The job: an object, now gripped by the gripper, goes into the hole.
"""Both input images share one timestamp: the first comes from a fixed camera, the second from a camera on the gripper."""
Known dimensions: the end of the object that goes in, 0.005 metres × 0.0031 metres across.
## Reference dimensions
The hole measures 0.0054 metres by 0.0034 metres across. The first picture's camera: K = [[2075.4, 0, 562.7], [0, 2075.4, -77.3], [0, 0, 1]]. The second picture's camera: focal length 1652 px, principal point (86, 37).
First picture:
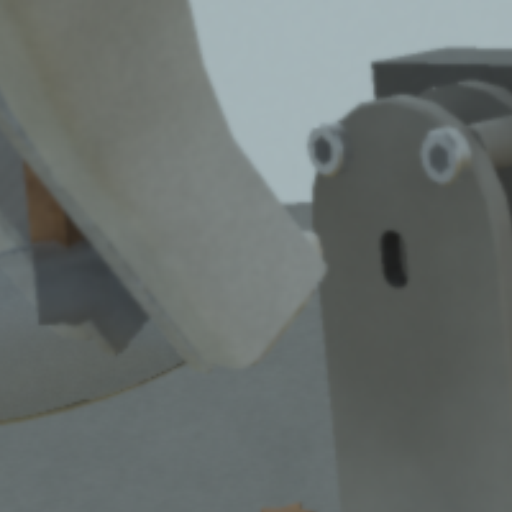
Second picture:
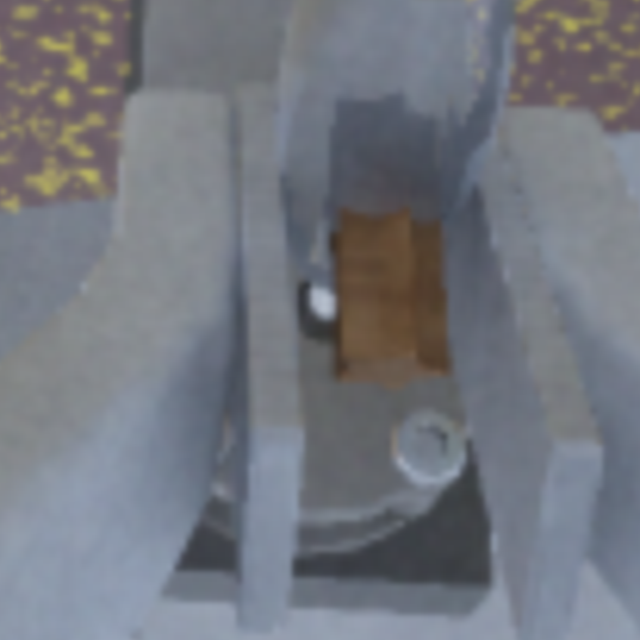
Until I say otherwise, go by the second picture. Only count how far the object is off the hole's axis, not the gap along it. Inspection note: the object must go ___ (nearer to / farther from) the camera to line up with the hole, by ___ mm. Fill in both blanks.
Farther from, 3 mm
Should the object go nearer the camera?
No
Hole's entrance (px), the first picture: (394, 259)
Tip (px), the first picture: (312, 255)
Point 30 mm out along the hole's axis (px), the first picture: (154, 328)
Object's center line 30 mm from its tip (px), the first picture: (51, 325)
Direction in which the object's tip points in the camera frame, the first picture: [0.69, -0.09, 0.72]
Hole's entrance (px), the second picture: (324, 306)
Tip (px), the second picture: (329, 285)
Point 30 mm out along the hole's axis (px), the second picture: (372, 135)
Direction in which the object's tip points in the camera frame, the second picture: [0.02, 0.50, 0.87]
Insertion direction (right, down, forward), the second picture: [0.02, 0.51, 0.86]
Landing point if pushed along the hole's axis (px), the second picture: (314, 339)
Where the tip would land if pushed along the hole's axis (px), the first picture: (396, 232)
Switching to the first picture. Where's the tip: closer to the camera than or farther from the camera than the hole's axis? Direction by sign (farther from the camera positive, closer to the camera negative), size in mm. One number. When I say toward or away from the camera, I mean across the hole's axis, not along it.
-2
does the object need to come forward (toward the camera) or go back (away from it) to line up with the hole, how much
back, 2 mm
